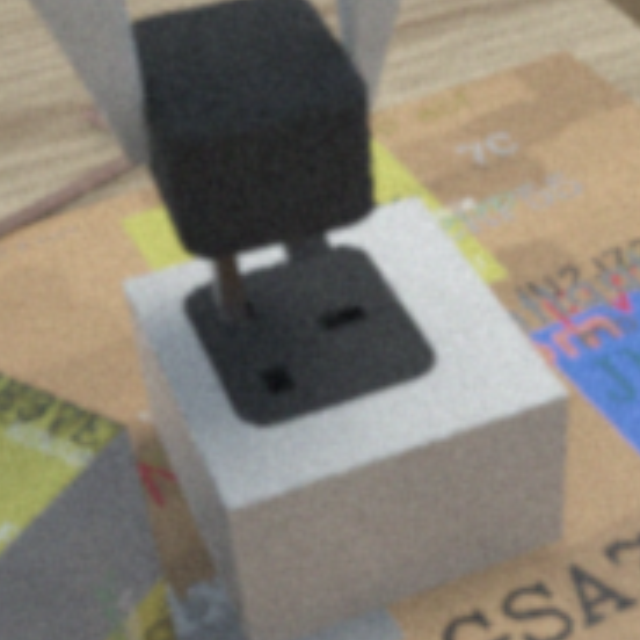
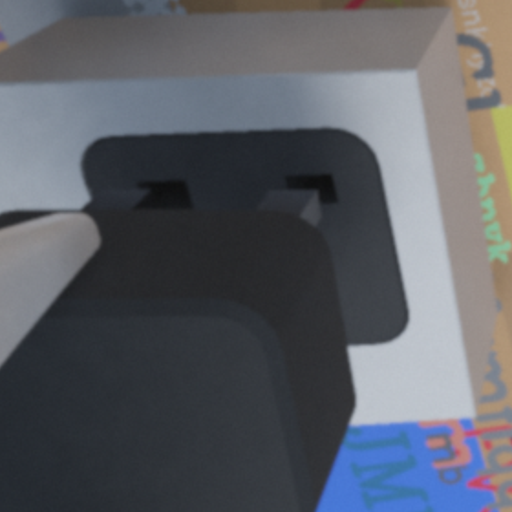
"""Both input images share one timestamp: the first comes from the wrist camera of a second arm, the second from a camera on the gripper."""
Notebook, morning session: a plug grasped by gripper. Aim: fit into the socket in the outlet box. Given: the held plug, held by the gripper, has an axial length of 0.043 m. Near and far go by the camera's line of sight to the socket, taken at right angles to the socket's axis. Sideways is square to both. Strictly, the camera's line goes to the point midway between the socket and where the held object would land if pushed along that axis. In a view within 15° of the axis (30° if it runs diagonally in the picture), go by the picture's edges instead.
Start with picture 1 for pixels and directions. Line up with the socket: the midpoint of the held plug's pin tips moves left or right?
right
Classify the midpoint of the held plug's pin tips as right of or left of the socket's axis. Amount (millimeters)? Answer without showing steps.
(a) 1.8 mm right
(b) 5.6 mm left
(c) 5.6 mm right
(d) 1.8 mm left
b
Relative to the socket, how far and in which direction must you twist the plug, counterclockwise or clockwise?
Twist it 3° counterclockwise.
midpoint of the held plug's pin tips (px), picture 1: (267,264)
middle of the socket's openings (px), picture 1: (306,329)
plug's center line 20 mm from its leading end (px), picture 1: (255,173)
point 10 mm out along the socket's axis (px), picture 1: (301,288)
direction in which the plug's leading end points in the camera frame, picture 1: [0.03, 0.75, 0.66]
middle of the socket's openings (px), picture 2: (254,247)
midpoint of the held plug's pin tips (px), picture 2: (229,262)
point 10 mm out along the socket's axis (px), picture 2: (234,276)
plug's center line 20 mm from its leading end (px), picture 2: (179,331)
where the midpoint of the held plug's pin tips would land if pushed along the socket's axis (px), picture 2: (261,217)
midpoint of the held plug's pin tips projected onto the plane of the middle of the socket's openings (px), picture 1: (276,329)
